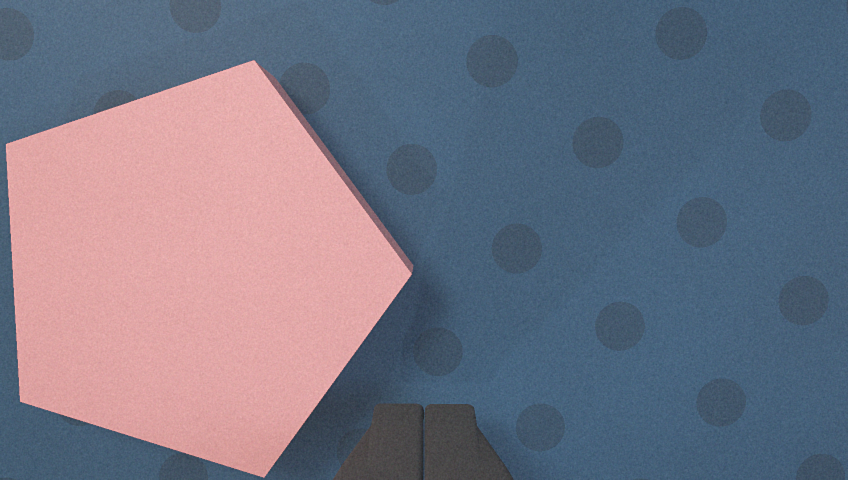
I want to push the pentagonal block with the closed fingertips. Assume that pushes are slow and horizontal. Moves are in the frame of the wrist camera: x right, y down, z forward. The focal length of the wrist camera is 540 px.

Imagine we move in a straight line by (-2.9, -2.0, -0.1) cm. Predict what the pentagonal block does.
It slides along with almost no turn.

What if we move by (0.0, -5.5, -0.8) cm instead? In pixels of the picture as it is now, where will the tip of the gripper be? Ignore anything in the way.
(424, 161)

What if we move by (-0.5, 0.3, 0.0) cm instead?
(401, 438)
